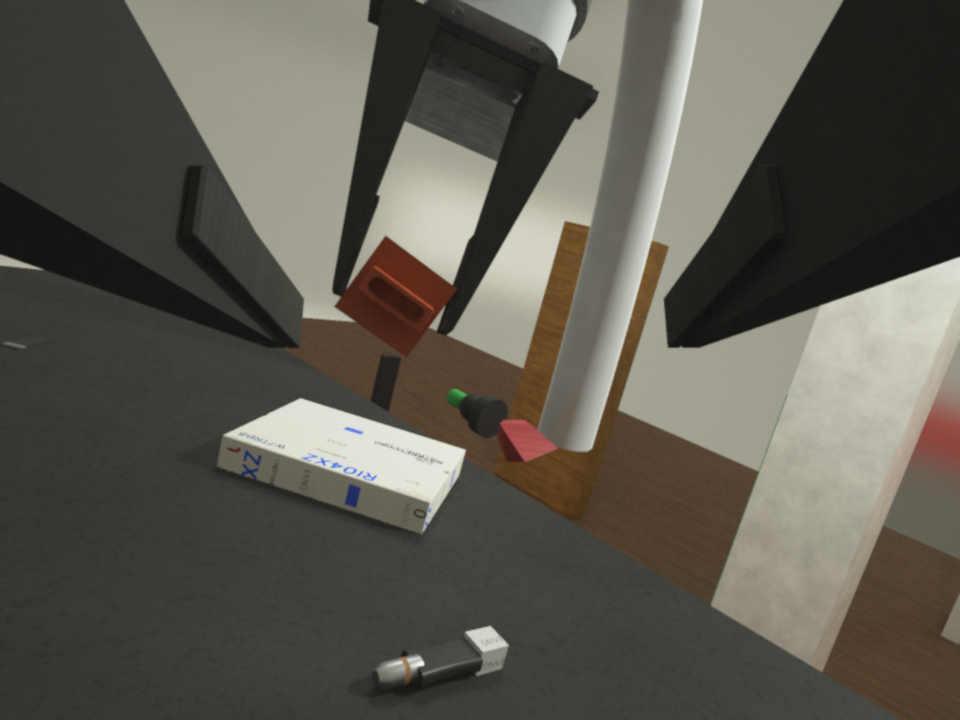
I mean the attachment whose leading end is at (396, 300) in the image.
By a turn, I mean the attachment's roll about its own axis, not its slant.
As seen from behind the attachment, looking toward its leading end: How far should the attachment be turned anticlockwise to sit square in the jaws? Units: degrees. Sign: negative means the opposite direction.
-15.3

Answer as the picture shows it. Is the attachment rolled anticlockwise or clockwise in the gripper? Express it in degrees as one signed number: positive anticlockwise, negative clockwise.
-15.3
